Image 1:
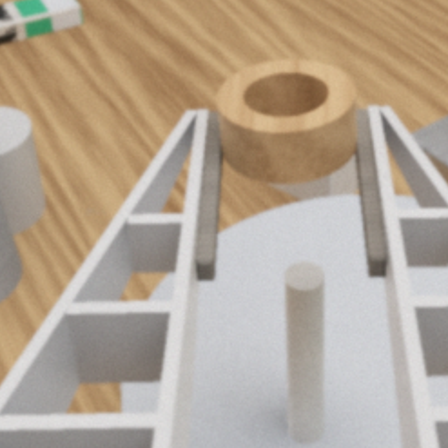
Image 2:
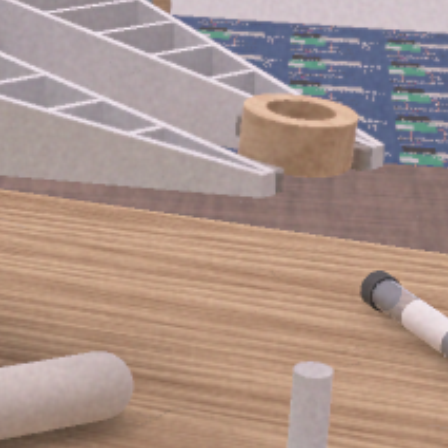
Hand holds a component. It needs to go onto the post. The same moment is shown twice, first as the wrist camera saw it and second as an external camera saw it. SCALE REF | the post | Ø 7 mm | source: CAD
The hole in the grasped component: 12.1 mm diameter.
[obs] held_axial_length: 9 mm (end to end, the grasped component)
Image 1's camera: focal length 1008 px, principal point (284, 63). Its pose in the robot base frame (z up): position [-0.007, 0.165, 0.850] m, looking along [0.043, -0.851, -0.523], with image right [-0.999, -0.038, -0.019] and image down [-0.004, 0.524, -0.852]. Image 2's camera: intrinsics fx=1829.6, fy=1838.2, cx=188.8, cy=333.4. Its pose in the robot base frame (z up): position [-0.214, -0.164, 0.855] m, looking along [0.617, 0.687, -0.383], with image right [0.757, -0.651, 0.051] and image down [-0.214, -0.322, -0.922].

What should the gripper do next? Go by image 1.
Tilt the component's back end 2° to the right and 2° toward the viewer, pivoting on its lower end. Move the component 0.2 cm to the right and 1.0 cm away from the viewer. Then slide it straight on.
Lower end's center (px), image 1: (289, 145)
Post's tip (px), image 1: (304, 275)
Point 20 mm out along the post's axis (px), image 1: (303, 182)
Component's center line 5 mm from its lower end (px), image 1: (287, 116)
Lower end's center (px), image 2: (294, 159)
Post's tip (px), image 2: (313, 369)
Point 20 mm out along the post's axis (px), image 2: (322, 261)
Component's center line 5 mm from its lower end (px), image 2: (298, 131)
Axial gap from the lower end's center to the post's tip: 3.5 cm
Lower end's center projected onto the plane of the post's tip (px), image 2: (280, 348)
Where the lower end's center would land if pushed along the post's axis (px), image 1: (293, 319)
